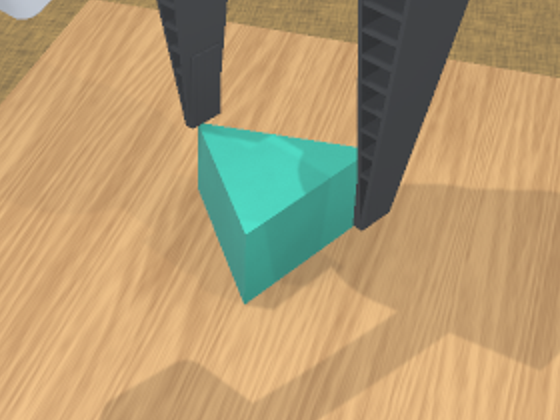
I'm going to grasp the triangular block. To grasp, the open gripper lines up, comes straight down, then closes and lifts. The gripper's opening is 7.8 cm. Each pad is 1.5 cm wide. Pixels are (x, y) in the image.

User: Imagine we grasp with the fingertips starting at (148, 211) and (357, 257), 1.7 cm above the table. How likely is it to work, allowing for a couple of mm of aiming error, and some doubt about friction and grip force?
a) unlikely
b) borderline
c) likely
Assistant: b
